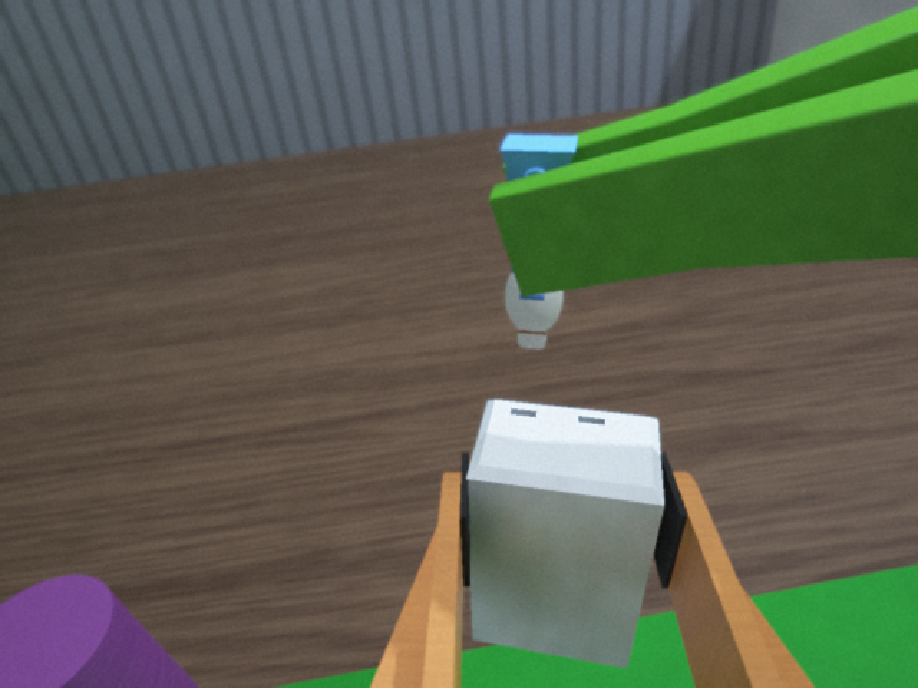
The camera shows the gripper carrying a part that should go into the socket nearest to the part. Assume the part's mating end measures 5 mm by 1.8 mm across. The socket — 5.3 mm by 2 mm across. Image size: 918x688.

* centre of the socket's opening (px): (523, 412)
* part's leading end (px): (531, 346)
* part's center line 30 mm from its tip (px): (538, 188)
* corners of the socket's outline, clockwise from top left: (511, 408), (537, 410), (536, 417), (509, 414)
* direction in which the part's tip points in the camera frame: [0.04, 0.82, 0.57]
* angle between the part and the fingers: 72°
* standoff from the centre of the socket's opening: 16.4 mm
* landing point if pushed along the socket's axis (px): (529, 414)
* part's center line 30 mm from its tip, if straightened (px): (538, 188)
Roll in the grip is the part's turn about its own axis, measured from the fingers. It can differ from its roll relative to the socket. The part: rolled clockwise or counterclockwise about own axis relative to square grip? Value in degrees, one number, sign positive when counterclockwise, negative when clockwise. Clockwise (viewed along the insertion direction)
0
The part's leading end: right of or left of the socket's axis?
right
